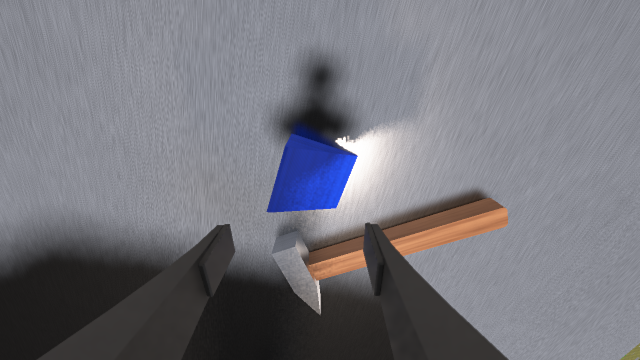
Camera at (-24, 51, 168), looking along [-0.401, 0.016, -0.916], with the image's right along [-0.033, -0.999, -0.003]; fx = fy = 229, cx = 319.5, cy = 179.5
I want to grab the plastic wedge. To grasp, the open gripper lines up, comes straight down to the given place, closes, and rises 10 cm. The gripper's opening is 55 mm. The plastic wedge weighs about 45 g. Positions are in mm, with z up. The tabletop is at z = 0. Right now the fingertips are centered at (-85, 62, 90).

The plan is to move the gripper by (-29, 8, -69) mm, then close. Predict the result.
It slips out as the fingers close.

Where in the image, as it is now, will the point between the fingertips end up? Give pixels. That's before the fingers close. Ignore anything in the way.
(298, 211)

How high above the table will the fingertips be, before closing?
20 mm

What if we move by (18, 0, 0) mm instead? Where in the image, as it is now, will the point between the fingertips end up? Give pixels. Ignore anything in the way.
(295, 199)

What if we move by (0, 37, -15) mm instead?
(225, 219)

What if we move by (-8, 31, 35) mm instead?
(184, 335)

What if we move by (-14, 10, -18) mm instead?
(283, 237)

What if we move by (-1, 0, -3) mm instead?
(299, 234)

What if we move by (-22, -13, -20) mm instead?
(328, 246)

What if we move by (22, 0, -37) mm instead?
(301, 159)

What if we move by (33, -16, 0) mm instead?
(336, 161)
